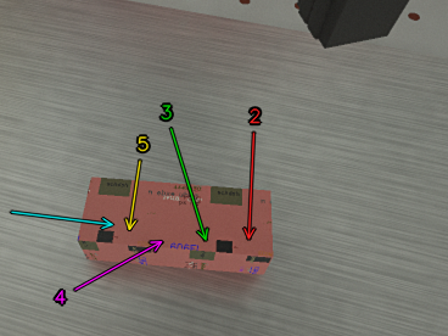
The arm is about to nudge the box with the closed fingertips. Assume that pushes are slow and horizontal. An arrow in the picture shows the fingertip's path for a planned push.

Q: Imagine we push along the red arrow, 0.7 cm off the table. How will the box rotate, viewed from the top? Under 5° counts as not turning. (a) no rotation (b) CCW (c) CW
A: c
